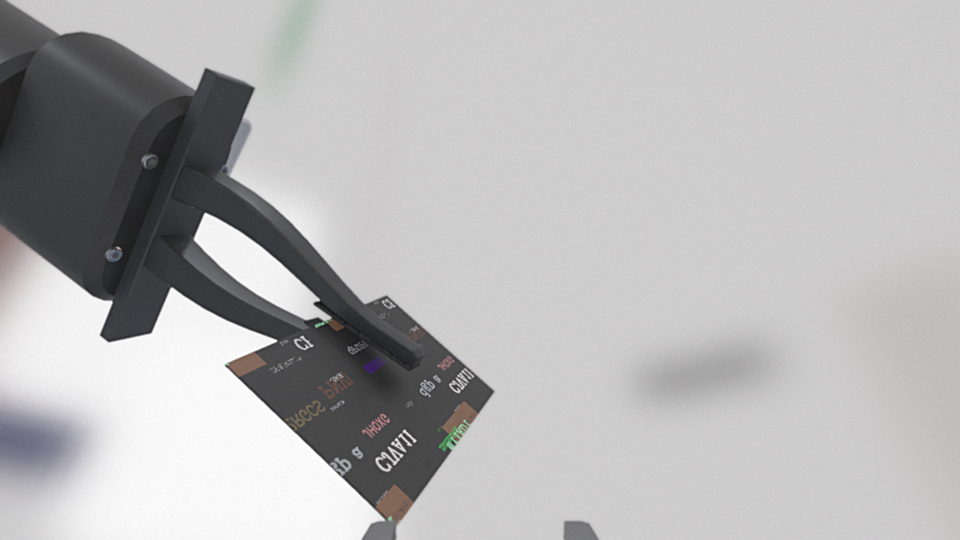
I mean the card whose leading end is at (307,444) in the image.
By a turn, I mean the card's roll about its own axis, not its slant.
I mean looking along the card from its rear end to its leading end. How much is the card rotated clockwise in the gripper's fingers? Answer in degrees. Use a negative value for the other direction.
-10

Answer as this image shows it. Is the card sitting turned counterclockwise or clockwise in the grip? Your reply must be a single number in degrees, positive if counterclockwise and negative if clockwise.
-10

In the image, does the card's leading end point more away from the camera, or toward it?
Toward
